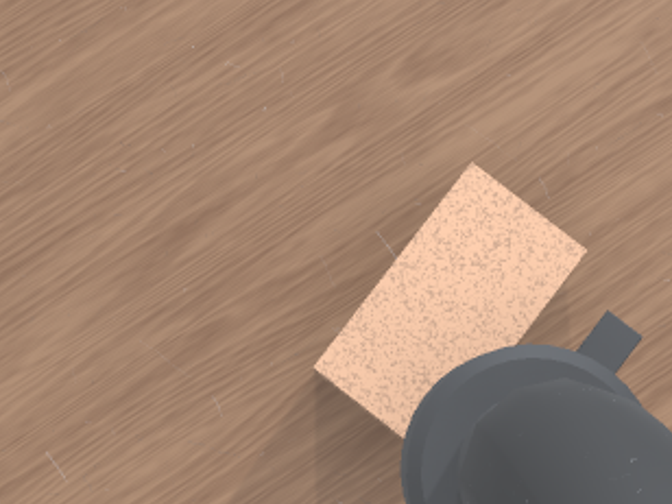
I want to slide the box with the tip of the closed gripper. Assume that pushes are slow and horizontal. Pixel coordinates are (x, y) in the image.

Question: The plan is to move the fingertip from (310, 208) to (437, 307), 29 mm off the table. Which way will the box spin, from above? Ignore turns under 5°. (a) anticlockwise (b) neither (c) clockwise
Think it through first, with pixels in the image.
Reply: In the image, it goes mostly right.
The center of mass is at (445, 313).
The push's line passes through the center of mass.
Pushing right, through the center of mass, slides it with almost no turn.
Answer: b
